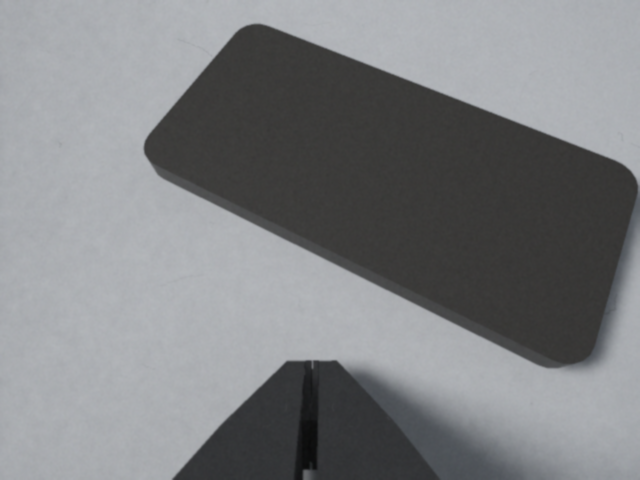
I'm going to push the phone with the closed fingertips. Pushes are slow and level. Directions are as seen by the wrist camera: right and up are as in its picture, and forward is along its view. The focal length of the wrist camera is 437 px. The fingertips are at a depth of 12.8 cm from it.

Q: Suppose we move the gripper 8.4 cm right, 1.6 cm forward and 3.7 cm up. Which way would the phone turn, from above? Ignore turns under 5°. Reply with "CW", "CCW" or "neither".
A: CCW

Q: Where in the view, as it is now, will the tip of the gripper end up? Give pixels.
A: (567, 253)

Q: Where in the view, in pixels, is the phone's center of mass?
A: (382, 169)
